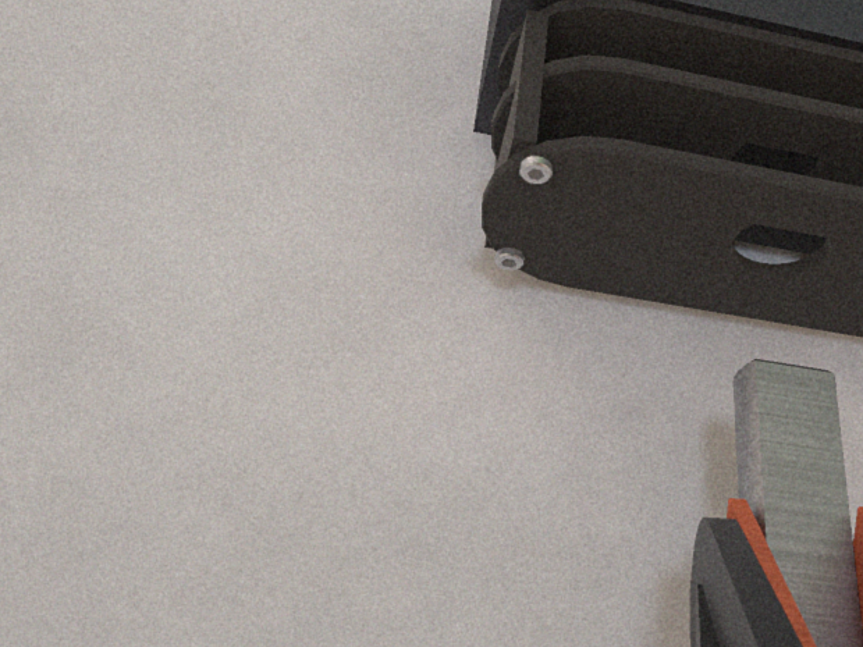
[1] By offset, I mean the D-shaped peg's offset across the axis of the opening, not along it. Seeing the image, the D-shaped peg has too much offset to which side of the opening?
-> The left
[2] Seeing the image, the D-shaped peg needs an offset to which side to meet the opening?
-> The right
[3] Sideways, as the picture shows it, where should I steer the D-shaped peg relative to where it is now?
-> Further right
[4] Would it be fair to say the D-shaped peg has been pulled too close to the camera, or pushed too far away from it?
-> pushed
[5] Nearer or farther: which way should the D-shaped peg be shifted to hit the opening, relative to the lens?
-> Nearer
